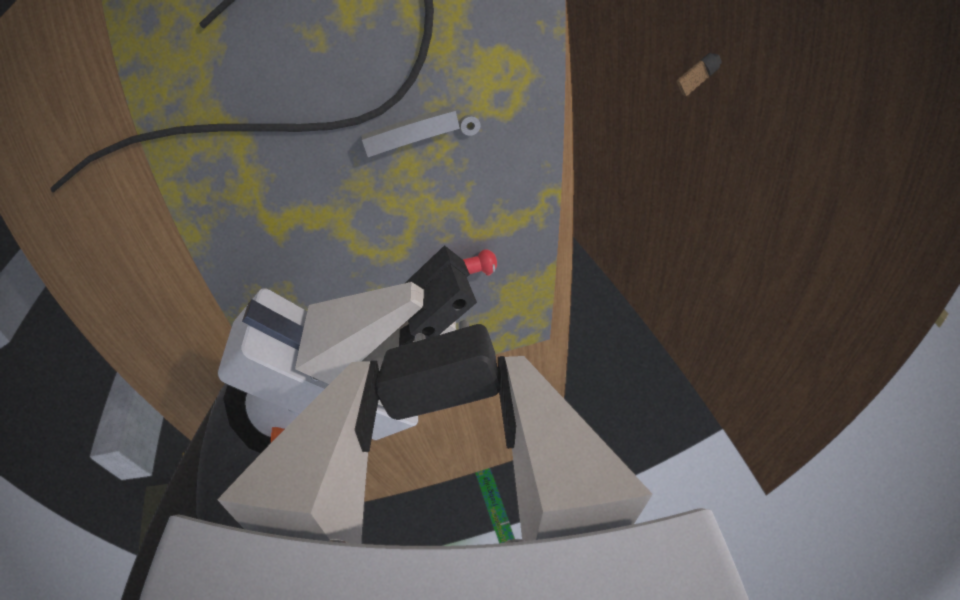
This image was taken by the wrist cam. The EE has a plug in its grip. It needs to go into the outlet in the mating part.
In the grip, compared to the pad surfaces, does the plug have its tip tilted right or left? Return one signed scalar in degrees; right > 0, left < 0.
1

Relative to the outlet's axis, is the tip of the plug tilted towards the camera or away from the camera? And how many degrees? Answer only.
away, 19°

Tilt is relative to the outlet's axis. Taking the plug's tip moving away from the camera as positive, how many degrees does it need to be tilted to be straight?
-19°

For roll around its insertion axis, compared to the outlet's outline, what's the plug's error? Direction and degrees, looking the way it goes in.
Clockwise 26°

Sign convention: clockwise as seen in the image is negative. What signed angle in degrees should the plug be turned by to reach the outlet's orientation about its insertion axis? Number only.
26

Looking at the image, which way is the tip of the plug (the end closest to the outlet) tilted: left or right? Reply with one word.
right

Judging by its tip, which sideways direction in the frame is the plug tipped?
Right

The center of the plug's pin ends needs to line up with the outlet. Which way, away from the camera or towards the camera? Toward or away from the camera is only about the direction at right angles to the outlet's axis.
away

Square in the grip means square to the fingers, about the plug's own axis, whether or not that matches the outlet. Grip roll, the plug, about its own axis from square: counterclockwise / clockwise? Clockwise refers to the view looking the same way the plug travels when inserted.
counterclockwise

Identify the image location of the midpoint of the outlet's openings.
(443, 318)

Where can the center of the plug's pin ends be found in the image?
(441, 330)

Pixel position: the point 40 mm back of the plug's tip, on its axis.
(436, 390)

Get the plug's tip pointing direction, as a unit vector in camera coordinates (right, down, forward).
[-0.04, -0.41, 0.91]

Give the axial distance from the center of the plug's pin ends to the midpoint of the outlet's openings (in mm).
8.8 mm

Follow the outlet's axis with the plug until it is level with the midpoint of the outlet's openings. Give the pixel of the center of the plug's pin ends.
(437, 316)

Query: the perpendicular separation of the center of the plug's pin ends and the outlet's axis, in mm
3.0 mm
